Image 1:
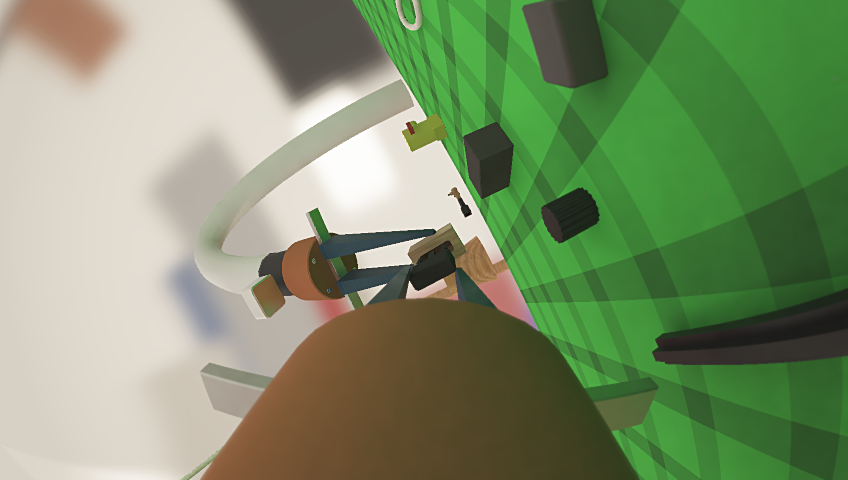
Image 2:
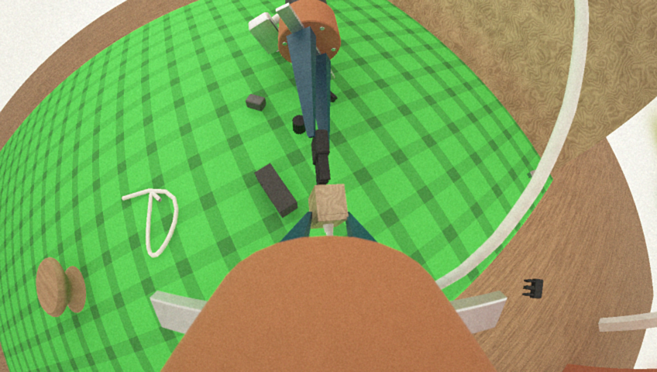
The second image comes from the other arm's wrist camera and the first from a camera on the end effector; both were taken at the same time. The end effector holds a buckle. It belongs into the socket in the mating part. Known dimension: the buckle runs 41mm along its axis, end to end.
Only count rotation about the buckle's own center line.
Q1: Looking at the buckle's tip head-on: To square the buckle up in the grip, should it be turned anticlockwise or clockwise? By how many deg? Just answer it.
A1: Anticlockwise, 32 deg
